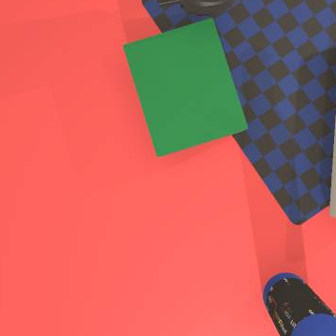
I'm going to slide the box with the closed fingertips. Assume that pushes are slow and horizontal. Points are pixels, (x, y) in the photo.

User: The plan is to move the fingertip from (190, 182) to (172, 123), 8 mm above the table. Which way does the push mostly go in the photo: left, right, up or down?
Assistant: up

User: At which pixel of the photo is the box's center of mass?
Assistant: (185, 90)

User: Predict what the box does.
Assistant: It slides, and turns clockwise by about 10° (seen from above).
